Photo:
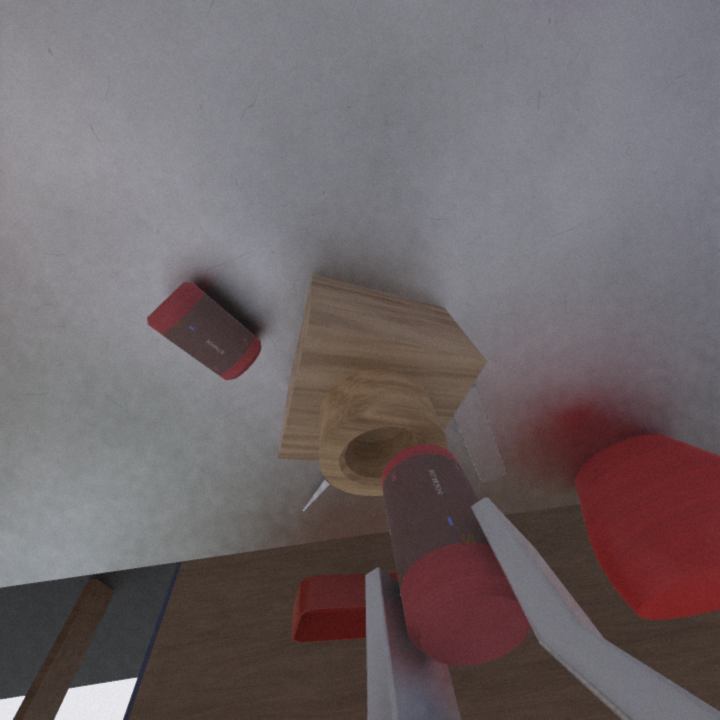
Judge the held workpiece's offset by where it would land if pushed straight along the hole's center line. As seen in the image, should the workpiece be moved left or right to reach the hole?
Left
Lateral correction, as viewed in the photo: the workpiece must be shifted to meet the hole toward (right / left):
Left
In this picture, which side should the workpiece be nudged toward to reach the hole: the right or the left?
It should be nudged toward the left.
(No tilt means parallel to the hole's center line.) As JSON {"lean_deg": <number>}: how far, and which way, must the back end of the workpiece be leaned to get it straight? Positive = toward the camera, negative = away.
{"lean_deg": -14.2}
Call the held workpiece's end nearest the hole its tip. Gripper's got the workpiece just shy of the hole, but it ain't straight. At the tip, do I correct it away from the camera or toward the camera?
Toward
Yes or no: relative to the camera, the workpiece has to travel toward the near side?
No
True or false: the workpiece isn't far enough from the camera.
True
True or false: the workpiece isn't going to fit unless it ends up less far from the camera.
False
